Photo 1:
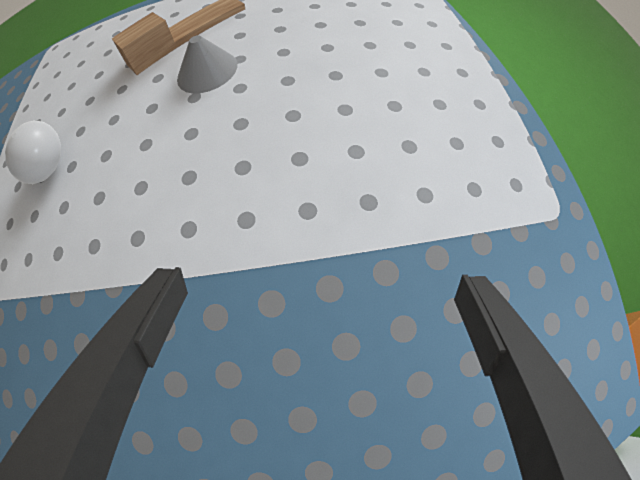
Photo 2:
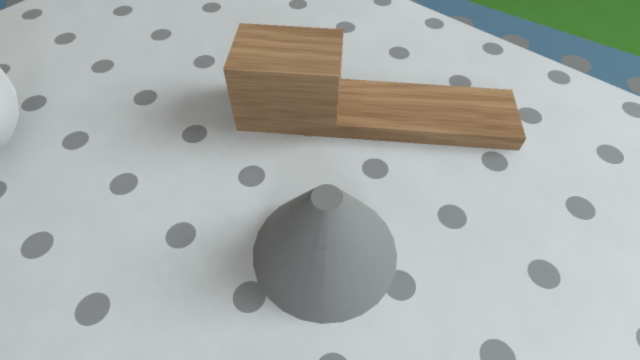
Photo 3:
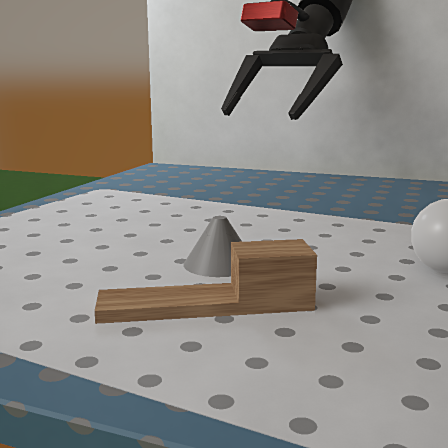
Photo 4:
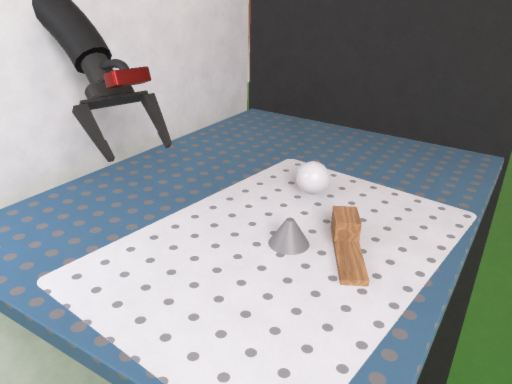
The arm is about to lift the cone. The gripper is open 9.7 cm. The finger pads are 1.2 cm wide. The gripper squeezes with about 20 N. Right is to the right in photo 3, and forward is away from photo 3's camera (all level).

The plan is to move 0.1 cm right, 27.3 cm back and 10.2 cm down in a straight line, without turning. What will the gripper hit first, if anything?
The cone
